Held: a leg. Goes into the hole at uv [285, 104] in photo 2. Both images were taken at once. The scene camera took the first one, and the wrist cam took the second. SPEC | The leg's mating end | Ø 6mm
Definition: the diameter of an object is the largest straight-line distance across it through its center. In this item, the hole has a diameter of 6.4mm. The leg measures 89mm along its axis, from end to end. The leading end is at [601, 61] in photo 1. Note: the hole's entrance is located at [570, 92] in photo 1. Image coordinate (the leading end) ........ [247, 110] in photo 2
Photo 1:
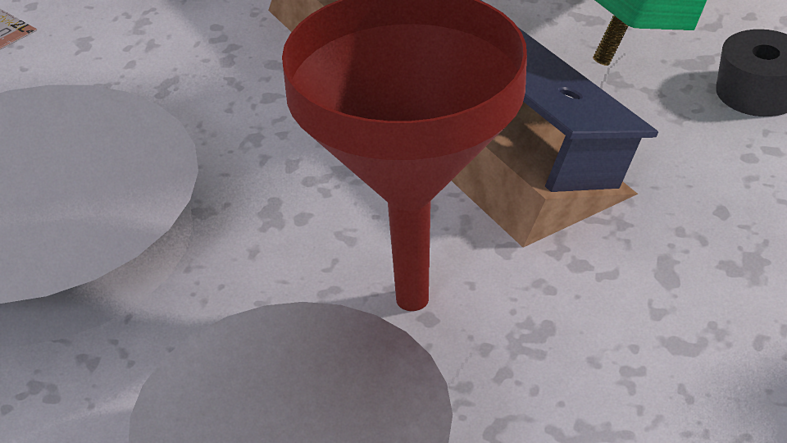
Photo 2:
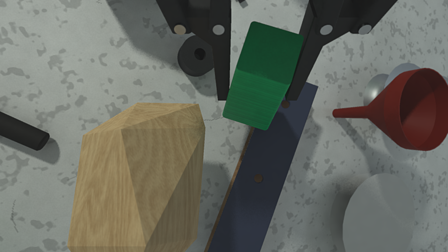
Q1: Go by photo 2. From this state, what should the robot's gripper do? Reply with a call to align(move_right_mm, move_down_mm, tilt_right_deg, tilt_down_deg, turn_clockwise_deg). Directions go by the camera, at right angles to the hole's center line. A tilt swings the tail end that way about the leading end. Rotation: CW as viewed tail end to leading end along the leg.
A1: align(29.7, -5.3, -1, 4, 0)
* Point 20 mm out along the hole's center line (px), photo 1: [595, 30]
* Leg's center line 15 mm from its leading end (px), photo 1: [621, 19]
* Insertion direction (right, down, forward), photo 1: [-0.29, 0.84, 0.46]
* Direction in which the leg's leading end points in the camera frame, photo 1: [-0.34, 0.80, 0.50]
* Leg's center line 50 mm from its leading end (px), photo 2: [257, 86]
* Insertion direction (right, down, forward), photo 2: [0.00, 0.13, 0.99]
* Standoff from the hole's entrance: 3 mm
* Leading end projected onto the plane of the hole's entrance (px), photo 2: [247, 110]
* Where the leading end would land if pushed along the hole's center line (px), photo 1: [597, 69]
